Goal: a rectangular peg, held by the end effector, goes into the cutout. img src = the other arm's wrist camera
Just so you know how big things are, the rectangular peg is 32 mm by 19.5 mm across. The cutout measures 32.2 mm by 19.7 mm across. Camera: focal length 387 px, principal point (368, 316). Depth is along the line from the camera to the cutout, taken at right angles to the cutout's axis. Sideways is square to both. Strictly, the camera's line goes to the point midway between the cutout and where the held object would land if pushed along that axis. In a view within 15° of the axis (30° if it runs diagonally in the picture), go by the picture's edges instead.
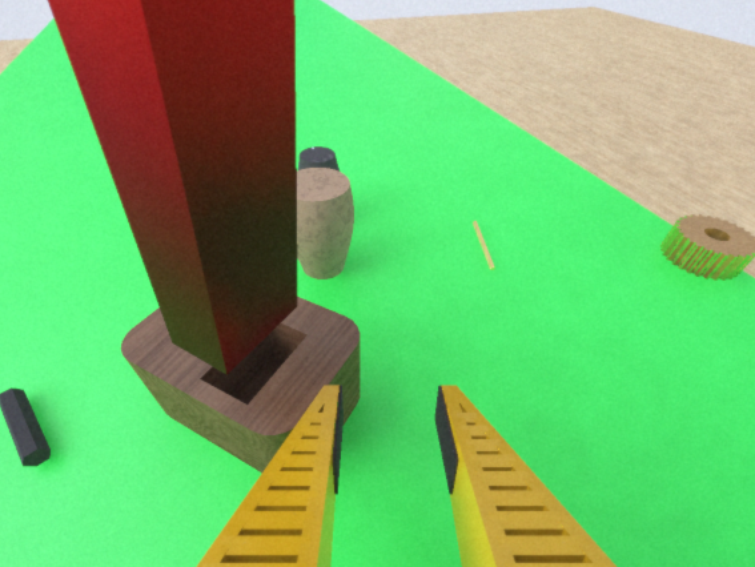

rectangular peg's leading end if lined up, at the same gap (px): (245, 321)
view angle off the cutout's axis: 40°
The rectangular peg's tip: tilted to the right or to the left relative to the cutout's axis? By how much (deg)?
6° left
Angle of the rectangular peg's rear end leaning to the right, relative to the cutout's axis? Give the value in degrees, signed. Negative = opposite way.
6
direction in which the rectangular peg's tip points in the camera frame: [-0.12, 0.70, 0.71]
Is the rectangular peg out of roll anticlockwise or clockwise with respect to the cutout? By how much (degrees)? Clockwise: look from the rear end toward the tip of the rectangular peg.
0°
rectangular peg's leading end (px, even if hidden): (239, 326)
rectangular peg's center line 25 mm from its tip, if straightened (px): (217, 261)
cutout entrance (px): (256, 355)
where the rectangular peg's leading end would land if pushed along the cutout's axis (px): (251, 360)
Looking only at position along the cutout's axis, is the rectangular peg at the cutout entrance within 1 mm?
no
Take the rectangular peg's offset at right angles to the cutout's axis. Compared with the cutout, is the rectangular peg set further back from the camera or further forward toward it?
Further forward
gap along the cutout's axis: 17.2 mm
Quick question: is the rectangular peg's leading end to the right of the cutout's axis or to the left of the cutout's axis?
left
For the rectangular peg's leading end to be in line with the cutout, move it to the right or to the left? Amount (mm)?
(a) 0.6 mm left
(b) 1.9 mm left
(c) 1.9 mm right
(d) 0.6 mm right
c
